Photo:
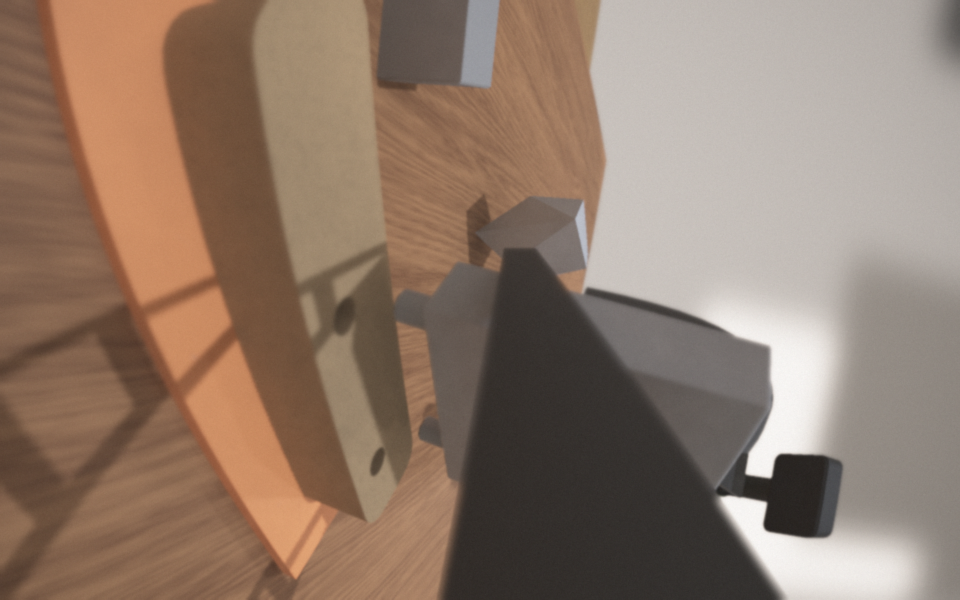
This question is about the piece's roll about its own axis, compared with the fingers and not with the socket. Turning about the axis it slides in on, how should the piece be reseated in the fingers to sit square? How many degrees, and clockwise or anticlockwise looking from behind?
6 degrees clockwise
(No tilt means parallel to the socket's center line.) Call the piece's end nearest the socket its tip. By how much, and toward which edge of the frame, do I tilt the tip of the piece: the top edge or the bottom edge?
4° toward the bottom edge
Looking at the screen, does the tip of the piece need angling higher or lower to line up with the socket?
Lower
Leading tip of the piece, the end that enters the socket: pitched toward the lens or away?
Away
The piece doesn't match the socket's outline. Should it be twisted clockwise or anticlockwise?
clockwise
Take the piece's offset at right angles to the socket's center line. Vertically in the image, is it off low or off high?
High
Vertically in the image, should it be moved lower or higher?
Lower
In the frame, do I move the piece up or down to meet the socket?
down
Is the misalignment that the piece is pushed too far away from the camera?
Yes
